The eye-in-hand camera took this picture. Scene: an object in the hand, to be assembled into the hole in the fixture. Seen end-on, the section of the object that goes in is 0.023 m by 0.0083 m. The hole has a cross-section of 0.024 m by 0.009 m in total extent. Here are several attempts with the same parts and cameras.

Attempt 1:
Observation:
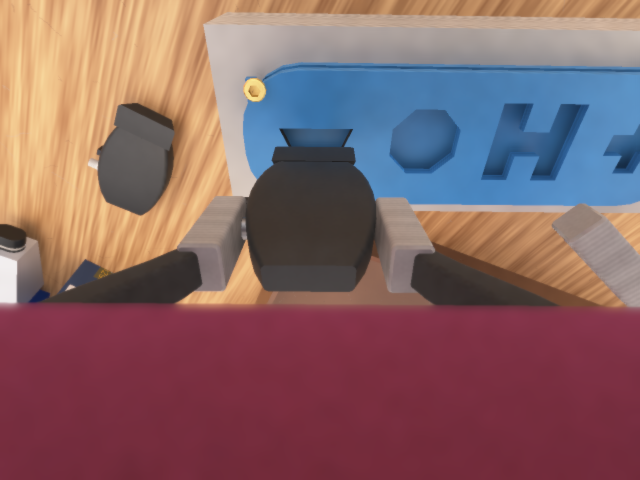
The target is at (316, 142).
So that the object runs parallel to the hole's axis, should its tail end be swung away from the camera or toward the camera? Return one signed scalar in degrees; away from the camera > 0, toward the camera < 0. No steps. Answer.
0
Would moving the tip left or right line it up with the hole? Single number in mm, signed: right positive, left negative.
0
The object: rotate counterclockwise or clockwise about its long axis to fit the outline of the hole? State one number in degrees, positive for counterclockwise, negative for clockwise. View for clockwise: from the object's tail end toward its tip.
0
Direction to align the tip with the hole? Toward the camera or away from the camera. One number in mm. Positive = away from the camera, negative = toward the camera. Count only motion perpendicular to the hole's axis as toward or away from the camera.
0
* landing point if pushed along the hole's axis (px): (315, 141)

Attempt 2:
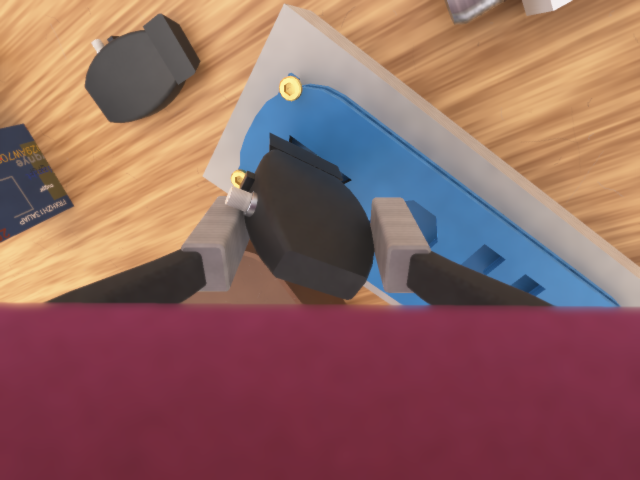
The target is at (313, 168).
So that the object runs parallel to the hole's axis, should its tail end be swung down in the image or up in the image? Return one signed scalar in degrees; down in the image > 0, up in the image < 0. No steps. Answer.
-7
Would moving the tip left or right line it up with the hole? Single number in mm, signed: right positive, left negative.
3
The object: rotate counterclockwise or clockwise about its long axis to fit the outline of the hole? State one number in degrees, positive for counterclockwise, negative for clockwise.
-3
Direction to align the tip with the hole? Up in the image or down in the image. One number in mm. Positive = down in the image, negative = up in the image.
4
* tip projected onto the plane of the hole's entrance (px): (303, 154)

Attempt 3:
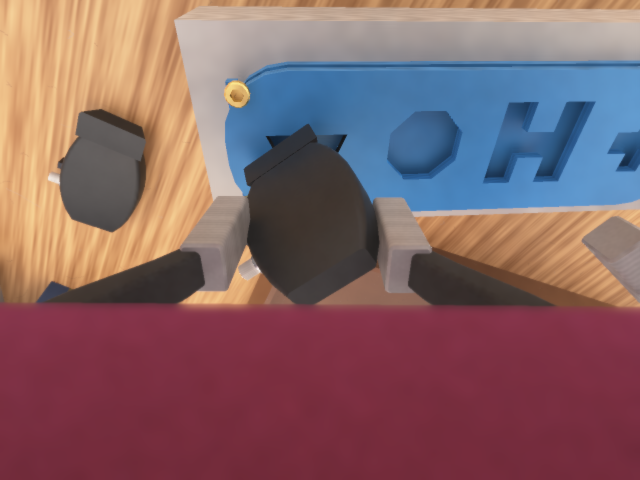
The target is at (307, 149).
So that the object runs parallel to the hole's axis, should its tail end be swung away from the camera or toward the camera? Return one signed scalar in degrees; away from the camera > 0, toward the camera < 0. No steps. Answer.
-2
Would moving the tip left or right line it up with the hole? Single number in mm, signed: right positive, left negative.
7
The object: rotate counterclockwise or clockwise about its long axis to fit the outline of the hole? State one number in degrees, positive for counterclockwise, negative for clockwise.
-31
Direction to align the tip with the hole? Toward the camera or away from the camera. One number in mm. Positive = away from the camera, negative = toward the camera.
-1
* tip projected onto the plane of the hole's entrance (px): (283, 152)

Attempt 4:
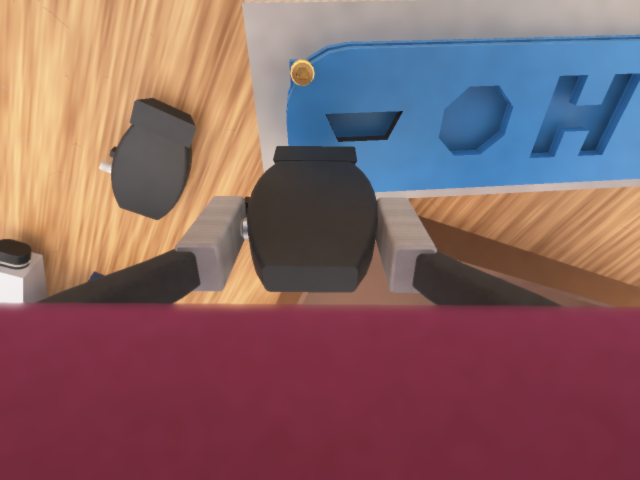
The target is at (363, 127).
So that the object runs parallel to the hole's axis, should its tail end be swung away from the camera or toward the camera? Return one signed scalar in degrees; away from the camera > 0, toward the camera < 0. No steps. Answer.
2
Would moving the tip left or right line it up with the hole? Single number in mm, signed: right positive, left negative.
17
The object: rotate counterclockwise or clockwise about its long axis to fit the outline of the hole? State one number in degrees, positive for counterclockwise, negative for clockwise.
1
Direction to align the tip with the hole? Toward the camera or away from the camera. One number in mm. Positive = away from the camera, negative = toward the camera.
-1
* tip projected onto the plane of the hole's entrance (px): (314, 147)

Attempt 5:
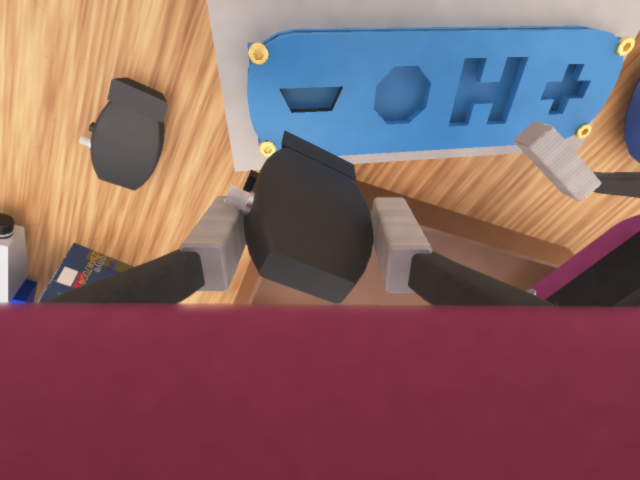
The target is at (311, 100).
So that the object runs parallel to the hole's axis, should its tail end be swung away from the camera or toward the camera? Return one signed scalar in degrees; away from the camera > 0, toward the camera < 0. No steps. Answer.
4
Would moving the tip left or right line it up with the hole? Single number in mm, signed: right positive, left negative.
6
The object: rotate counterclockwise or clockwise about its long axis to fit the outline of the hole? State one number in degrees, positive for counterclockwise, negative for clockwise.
27
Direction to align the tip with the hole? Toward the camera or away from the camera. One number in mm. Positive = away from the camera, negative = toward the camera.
-3
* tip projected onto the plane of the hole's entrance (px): (299, 111)
